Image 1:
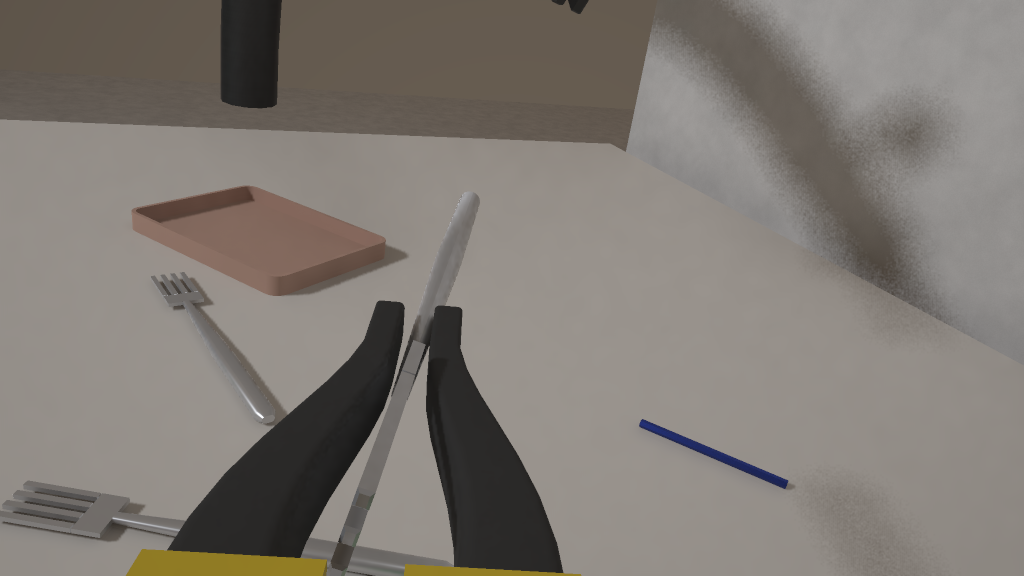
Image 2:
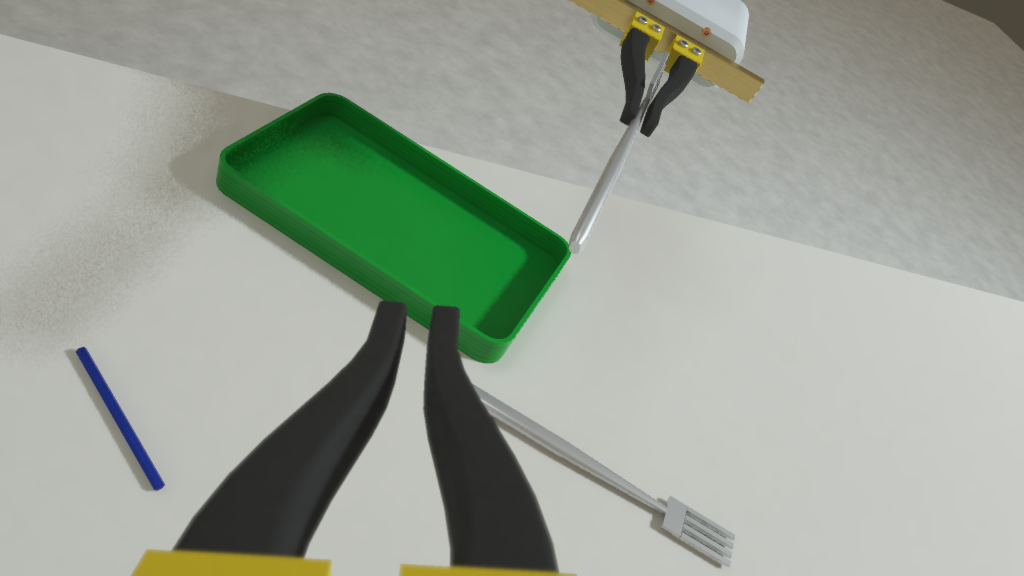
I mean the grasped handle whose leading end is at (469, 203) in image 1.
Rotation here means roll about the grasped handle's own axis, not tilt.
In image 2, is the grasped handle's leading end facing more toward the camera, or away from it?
Toward

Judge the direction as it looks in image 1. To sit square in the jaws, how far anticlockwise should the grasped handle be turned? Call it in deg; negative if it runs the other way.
+15

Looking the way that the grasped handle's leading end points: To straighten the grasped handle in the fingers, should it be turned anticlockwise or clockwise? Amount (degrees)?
Anticlockwise, 15°

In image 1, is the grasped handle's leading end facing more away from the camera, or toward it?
Away
